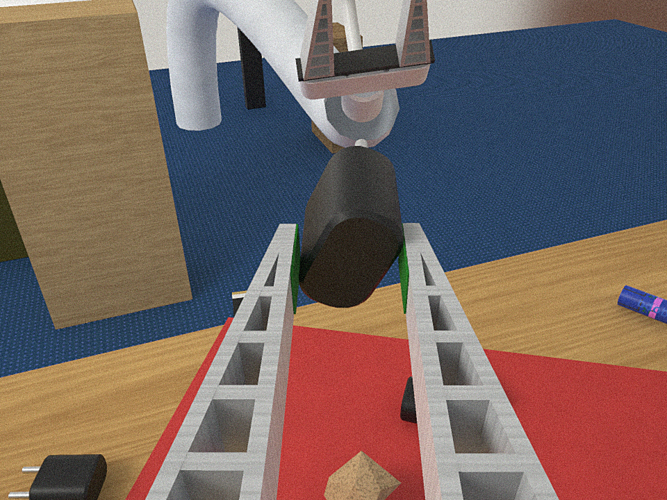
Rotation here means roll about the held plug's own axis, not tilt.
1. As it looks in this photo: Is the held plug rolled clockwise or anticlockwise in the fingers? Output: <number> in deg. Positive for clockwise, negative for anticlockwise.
26
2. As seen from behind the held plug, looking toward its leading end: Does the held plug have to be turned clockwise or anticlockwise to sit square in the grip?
Anticlockwise
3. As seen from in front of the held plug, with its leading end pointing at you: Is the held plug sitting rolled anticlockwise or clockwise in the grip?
Anticlockwise
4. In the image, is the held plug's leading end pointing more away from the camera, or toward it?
Away
